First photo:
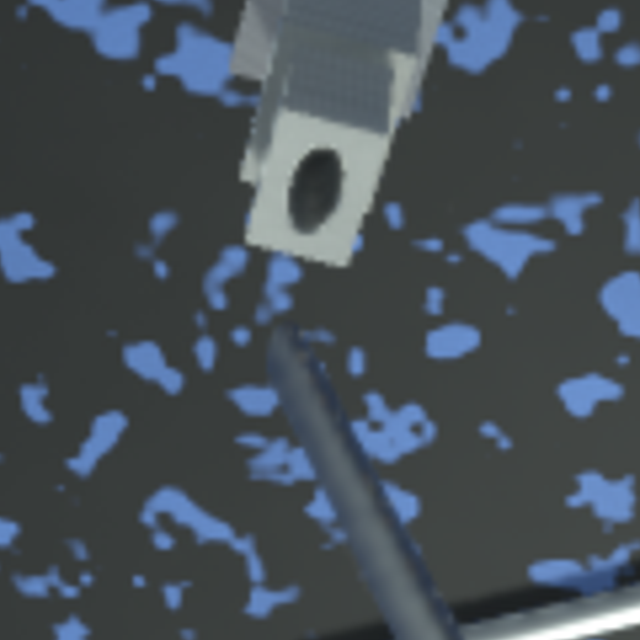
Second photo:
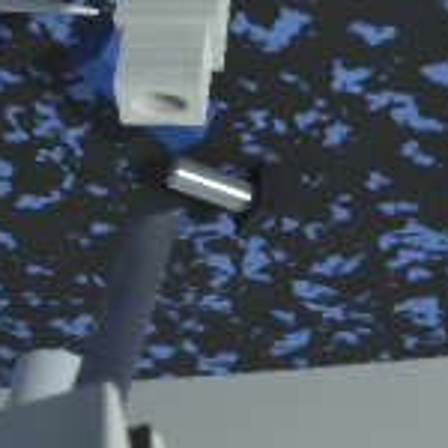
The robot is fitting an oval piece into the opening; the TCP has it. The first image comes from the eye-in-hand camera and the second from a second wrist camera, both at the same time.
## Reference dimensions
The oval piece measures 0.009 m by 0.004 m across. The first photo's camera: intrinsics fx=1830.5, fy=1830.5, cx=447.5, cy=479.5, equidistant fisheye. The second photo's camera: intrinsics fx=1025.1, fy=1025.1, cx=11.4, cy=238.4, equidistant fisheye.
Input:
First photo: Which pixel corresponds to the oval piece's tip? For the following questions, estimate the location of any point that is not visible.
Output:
(286, 356)
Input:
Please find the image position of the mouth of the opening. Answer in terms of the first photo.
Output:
(314, 190)
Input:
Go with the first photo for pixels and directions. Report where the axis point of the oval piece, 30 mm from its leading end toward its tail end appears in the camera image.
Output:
(403, 589)
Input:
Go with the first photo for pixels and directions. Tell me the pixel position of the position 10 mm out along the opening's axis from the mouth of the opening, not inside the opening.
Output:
(306, 239)
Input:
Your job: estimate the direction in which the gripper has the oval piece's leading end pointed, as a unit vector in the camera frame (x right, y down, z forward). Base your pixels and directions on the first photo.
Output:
[-0.37, -0.66, 0.66]
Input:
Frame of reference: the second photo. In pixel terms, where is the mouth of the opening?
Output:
(159, 104)
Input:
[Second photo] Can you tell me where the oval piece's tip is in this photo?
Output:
(153, 223)
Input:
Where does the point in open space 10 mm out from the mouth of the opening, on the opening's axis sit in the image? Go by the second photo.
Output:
(153, 145)
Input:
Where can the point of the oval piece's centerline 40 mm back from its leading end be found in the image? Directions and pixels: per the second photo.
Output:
(107, 367)
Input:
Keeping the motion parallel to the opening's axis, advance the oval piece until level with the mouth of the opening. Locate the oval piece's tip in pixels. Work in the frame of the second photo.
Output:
(171, 104)
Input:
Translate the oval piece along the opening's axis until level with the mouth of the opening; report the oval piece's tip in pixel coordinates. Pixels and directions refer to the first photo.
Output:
(310, 209)
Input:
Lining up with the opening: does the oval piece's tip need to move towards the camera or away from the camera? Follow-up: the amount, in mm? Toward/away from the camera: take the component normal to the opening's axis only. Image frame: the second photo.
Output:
away, 0.6 mm
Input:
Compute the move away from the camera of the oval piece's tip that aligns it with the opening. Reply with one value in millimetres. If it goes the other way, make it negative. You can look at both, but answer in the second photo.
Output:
0.6
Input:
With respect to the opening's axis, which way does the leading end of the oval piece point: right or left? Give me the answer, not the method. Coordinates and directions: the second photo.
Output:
right
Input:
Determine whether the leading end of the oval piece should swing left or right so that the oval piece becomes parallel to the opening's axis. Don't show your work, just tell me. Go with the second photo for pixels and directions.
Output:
left
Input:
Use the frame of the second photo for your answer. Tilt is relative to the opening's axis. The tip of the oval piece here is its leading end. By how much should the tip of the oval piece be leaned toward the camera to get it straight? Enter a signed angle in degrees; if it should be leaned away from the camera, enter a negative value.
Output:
23°
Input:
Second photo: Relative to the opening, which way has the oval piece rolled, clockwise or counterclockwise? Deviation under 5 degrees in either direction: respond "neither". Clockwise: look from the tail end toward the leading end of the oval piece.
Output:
counterclockwise
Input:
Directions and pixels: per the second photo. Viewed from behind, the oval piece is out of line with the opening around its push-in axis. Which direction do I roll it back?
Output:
Clockwise
